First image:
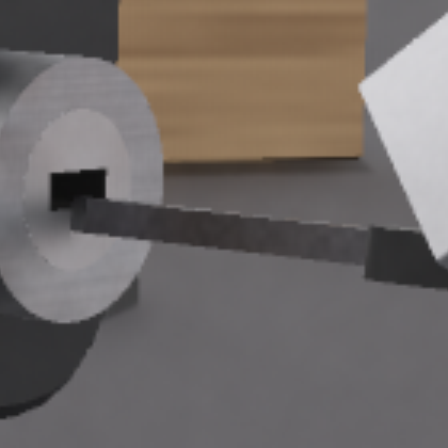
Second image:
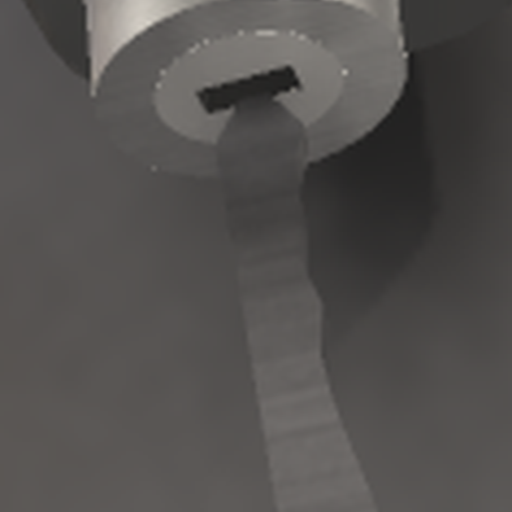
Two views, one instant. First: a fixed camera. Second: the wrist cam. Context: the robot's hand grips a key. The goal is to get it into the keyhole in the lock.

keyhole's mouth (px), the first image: (77, 189)
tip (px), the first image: (79, 213)
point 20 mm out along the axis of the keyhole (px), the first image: (284, 213)
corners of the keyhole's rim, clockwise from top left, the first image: (49, 173), (106, 167), (105, 205), (48, 211)
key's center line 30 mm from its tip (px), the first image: (411, 251)
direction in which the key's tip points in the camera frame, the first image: [-0.82, 0.01, 0.57]
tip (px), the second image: (257, 106)
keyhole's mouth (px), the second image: (248, 89)
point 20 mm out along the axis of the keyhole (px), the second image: (279, 359)
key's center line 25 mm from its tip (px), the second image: (318, 441)
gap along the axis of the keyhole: 0 mm
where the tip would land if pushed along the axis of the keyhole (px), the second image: (256, 104)
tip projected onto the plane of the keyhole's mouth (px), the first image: (77, 213)
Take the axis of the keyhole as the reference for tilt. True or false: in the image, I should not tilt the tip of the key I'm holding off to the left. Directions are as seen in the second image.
True
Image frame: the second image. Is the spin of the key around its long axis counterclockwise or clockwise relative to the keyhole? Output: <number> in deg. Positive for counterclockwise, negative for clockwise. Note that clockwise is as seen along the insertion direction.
-6.5
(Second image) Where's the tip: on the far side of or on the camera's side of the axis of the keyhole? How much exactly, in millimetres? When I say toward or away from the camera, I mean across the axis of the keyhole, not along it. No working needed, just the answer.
far side, 2 mm
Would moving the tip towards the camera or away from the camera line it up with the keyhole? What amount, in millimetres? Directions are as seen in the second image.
towards, 2 mm
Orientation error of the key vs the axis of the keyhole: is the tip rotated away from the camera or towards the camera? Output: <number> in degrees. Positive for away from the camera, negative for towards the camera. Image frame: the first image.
-3.1
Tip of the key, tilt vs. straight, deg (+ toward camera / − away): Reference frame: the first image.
3.1°
